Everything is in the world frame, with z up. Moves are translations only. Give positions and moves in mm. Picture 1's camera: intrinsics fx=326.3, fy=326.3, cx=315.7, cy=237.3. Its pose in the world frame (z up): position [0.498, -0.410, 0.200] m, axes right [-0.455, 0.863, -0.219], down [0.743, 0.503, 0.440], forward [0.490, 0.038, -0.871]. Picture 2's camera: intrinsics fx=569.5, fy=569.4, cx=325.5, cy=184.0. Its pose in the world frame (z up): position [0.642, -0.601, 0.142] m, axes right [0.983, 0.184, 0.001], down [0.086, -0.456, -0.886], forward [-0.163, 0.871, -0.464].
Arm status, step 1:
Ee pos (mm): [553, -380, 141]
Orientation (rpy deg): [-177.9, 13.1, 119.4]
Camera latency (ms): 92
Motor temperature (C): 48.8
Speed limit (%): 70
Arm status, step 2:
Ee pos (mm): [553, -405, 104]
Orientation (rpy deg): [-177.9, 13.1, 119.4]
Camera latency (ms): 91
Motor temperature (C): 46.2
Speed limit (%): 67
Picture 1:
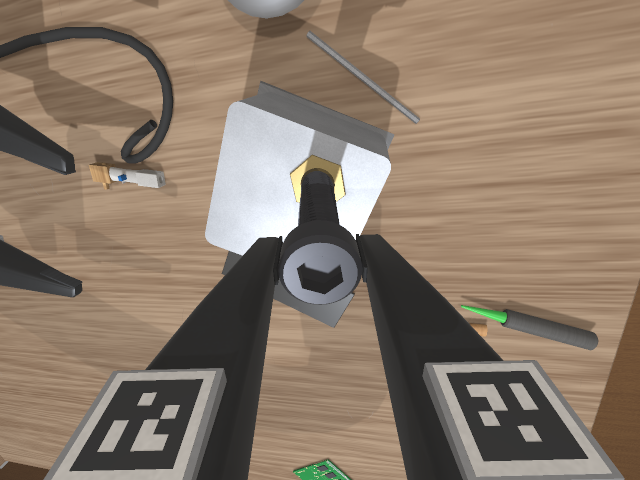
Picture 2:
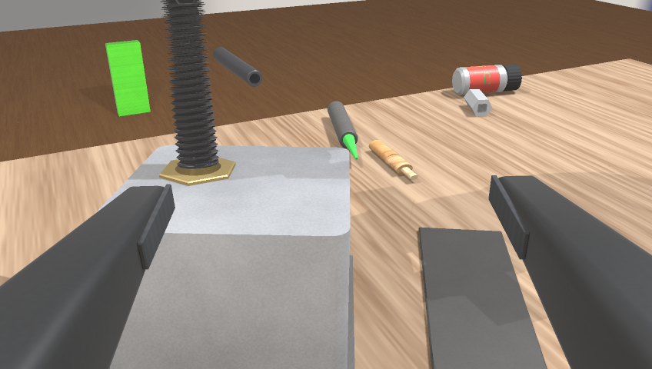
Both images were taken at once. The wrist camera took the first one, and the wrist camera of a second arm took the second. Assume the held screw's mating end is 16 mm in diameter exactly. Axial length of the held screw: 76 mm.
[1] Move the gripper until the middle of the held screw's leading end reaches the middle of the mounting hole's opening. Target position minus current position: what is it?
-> [0, 0, -1]
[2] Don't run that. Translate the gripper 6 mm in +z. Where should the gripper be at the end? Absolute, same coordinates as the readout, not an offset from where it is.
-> [553, -405, 110]
